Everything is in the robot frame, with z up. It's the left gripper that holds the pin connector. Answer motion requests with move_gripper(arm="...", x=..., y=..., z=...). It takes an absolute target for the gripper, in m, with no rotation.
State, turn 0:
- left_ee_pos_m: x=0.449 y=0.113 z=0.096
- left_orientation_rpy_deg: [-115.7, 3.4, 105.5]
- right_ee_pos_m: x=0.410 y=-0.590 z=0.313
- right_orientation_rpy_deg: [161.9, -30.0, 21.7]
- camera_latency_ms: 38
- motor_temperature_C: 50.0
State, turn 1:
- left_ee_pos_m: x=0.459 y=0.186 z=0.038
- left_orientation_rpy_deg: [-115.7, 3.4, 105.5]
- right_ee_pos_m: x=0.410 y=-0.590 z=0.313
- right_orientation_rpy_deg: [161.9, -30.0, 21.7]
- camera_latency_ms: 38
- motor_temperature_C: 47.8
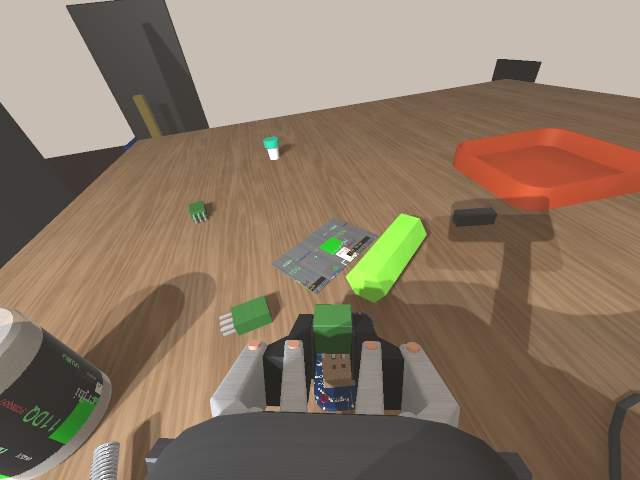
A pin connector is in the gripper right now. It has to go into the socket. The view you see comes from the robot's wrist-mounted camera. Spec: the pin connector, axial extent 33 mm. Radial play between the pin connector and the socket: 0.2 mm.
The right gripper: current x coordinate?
0.410 m

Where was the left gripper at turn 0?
x=0.449 y=0.113 z=0.096

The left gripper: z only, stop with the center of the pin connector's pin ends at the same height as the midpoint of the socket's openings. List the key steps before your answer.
Now at x=0.459 y=0.186 z=0.038
Move by x=0.000 y=0.000 z=-0.013
x: 0.459 + 0.000 = 0.459
y: 0.186 + 0.000 = 0.186
z: 0.038 - 0.013 = 0.025
=> move_gripper(arm="left", x=0.459, y=0.186, z=0.025)
